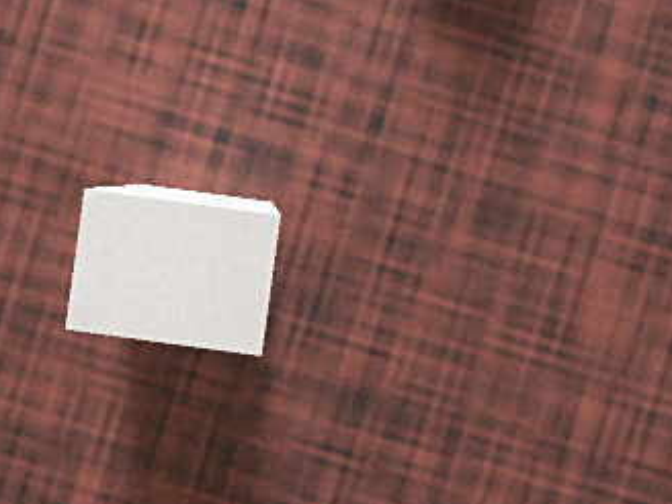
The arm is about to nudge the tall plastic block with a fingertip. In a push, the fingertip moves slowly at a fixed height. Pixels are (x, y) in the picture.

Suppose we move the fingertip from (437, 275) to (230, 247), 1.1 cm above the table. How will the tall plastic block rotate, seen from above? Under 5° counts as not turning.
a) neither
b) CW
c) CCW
a

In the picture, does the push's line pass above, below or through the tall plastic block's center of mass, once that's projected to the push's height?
Through it

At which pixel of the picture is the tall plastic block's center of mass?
(189, 252)
